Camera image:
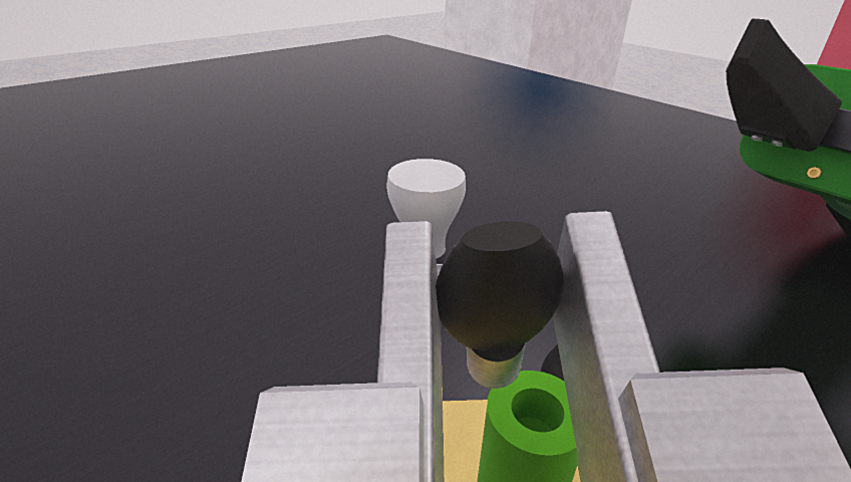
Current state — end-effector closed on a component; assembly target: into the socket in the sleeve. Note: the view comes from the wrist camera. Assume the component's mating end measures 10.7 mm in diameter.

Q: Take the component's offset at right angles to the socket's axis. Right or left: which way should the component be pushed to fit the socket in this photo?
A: It should be pushed to the right.
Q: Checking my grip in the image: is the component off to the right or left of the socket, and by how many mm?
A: Left, 10.2 mm
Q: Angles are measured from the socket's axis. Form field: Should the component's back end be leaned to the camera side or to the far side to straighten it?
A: The back end should be leaned 21° to the far side.
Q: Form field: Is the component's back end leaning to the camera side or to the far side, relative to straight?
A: The back end leans 21° to the camera side.
